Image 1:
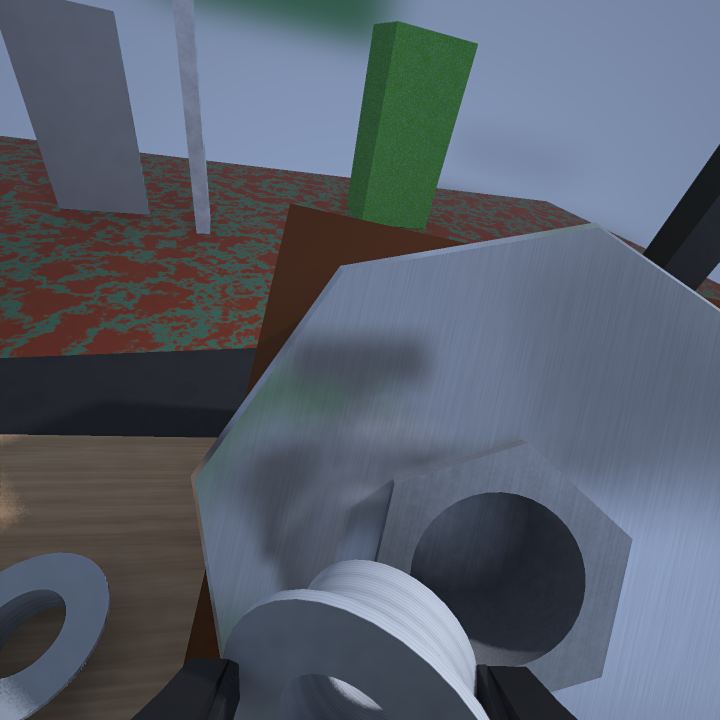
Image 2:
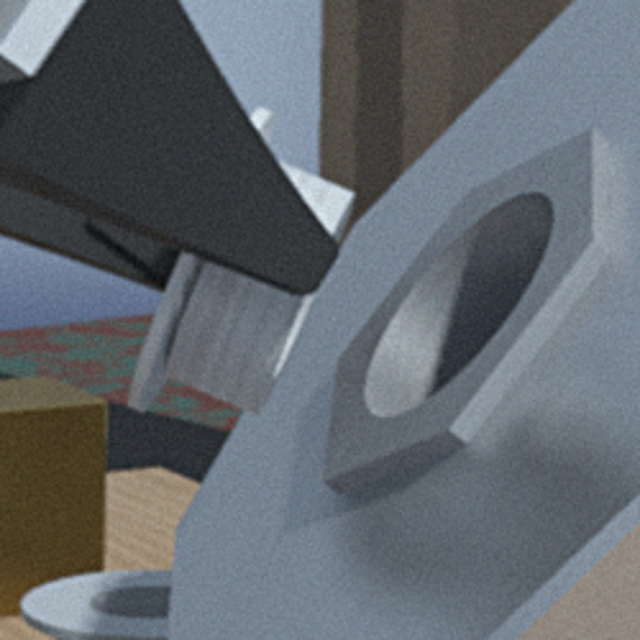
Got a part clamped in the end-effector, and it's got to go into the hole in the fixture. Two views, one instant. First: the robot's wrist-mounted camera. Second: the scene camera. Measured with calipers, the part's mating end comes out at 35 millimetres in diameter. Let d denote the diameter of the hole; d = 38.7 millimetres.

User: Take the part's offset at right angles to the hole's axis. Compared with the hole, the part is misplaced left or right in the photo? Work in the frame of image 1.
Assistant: Left

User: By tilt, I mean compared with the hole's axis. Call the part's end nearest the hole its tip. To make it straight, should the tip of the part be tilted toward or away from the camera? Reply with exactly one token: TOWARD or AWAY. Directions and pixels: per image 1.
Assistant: AWAY

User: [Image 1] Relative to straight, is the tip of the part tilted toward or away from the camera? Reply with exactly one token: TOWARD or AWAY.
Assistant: TOWARD

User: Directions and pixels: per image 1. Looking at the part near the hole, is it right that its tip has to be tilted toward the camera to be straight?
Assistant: No

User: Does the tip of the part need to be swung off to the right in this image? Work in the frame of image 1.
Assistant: No.
